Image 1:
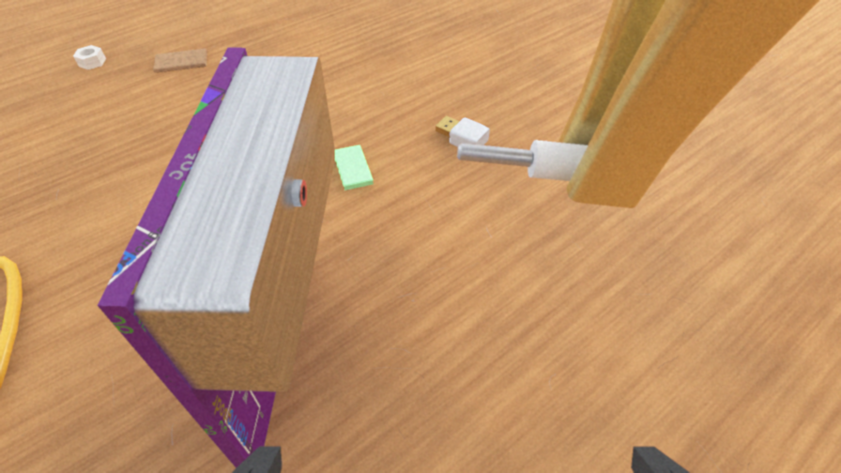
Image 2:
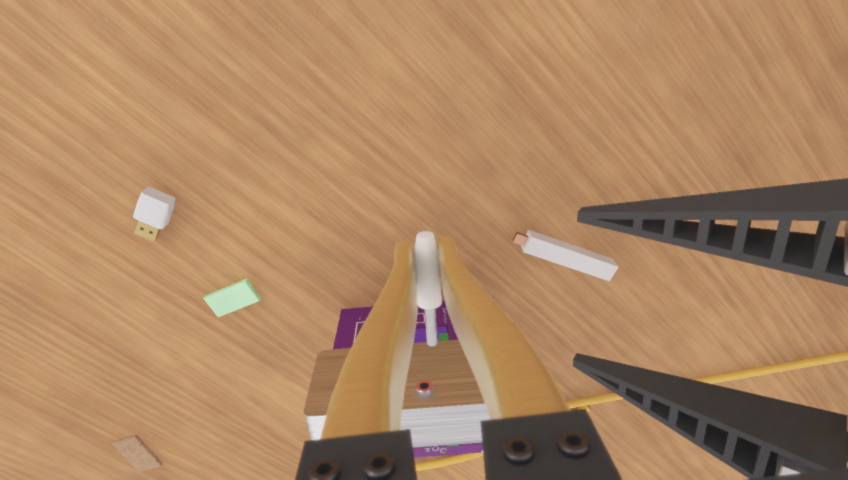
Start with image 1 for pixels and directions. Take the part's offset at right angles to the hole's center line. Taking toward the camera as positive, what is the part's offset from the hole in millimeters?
18.8 mm
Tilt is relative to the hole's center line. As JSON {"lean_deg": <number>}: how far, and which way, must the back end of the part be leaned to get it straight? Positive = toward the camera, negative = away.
{"lean_deg": 2.4}
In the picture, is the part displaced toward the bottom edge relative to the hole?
No
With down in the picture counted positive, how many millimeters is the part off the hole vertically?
-11.3 mm
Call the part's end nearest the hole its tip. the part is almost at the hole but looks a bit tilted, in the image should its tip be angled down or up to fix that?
its tip should be angled down.
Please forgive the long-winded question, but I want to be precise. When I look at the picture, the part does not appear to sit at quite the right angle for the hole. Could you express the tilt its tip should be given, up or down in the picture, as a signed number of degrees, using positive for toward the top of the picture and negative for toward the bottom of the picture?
-4.6°
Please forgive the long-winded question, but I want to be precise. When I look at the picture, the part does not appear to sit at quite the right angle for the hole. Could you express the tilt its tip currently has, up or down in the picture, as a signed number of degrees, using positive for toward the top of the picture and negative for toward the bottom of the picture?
+4.6°
